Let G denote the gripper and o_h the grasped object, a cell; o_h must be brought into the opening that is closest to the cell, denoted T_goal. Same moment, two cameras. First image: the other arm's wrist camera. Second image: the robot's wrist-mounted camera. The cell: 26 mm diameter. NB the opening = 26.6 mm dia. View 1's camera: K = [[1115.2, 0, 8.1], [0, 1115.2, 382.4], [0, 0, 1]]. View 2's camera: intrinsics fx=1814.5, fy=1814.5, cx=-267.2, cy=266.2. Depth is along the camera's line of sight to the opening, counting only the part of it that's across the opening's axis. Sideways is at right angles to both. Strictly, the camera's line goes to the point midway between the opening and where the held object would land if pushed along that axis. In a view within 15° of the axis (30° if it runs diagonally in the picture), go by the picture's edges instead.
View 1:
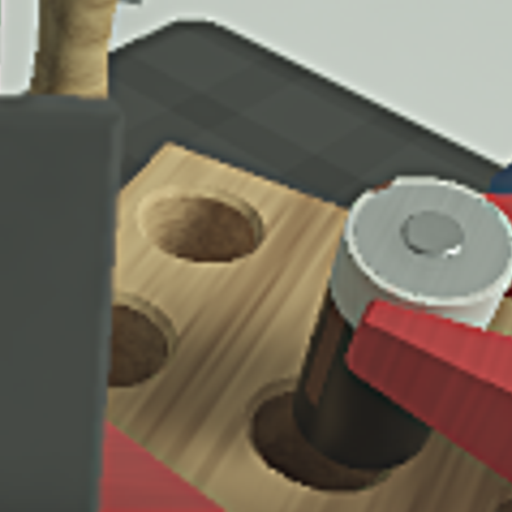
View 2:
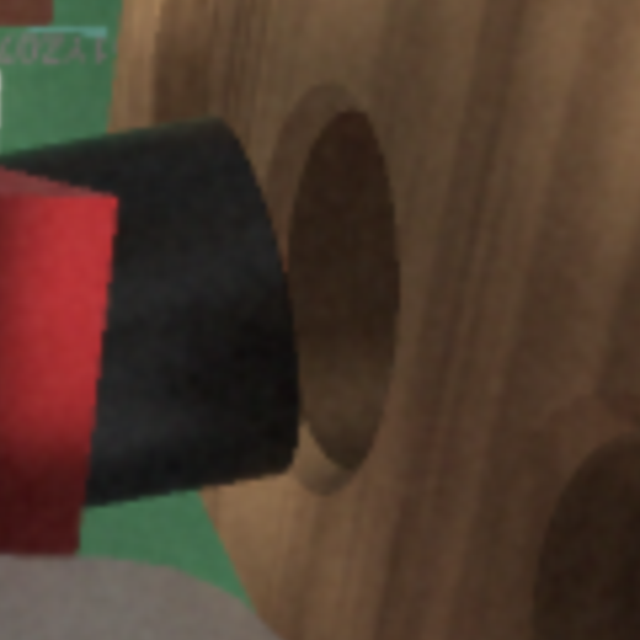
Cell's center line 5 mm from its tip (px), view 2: (176, 306)
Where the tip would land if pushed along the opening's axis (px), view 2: (345, 295)
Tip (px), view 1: (361, 412)
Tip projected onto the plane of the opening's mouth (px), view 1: (350, 437)
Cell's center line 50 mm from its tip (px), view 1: (431, 237)
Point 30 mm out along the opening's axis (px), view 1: (365, 318)
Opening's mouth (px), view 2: (317, 288)
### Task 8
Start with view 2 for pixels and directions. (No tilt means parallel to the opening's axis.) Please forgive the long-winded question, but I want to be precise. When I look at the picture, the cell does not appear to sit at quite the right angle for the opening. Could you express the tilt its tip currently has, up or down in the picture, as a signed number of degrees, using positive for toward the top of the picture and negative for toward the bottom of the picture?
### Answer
+11°
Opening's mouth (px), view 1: (321, 432)
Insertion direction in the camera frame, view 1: [-0.06, 0.70, 0.71]
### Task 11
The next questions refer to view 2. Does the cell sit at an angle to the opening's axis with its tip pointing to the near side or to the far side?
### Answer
Near side
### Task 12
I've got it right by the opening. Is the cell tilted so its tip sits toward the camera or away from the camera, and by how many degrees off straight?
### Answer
Tip toward the camera, 5°
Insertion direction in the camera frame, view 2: [1.00, 0.01, 0.03]
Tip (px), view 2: (246, 294)
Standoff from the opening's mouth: 7 mm
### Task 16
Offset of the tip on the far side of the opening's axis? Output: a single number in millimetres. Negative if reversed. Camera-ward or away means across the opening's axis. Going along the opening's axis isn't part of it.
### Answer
-6
